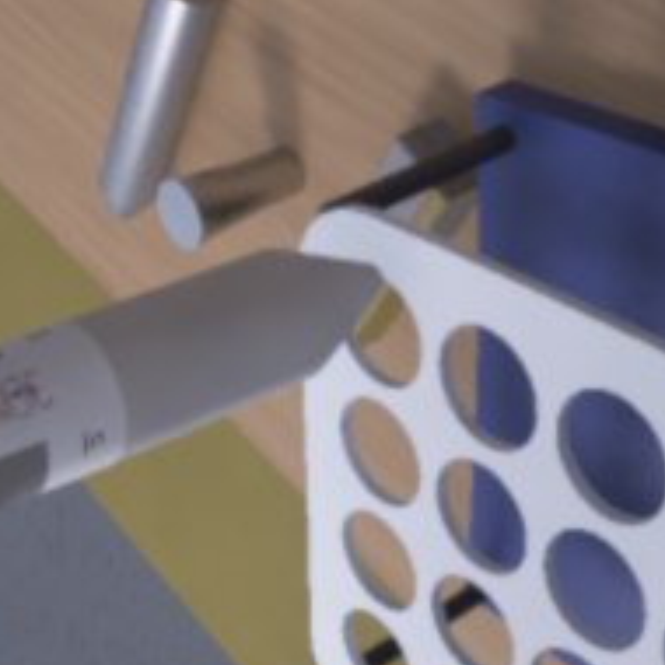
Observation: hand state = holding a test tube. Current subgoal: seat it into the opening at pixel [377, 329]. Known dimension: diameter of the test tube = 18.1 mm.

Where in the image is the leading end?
[372, 278]
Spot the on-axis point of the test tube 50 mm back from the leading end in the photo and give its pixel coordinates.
[72, 397]
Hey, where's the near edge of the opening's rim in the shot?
[412, 312]
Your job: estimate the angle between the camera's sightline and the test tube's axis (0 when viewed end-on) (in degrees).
49 degrees
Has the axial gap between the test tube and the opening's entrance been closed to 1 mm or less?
no
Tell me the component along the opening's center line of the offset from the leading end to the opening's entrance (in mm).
7 mm
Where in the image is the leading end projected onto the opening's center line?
[344, 346]
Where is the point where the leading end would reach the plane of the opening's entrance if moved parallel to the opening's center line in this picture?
[406, 261]
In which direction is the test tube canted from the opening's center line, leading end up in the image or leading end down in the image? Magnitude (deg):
down, 3 degrees
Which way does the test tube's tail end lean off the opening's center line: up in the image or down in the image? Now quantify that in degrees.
up, 3 degrees
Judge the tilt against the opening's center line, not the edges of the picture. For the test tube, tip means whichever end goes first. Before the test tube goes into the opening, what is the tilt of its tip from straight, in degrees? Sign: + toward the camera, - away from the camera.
-5°
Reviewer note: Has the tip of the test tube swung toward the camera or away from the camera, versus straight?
The tip has swung 5° away from the camera.
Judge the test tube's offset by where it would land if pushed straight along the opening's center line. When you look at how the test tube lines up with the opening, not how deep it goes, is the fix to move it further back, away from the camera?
Yes
